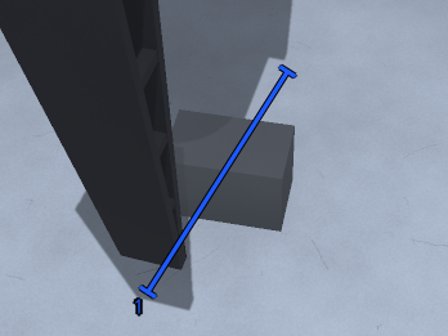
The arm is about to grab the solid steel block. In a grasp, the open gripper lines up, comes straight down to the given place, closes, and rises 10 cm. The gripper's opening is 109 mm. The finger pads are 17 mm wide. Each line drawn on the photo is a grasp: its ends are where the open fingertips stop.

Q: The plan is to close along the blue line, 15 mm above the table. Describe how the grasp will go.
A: It's held firmly, and lifts cleanly.
